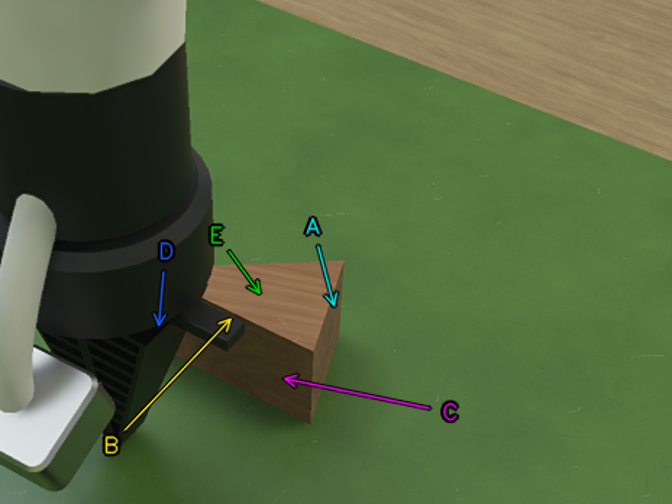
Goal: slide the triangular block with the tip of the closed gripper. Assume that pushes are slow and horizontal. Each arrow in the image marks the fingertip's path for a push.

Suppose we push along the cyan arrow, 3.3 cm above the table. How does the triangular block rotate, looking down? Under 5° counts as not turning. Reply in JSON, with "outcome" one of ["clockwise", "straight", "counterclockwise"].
{"outcome": "clockwise"}
